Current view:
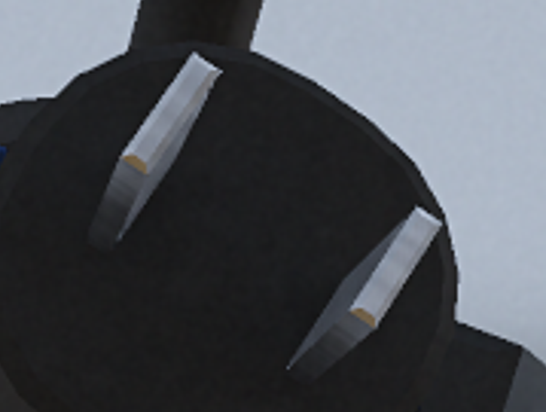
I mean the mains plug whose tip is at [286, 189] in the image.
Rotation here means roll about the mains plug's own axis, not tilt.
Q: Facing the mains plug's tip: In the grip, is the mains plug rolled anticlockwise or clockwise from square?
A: clockwise

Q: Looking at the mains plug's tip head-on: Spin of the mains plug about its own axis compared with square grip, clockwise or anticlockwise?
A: clockwise

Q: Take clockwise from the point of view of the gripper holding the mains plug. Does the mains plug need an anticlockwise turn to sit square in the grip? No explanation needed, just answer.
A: no
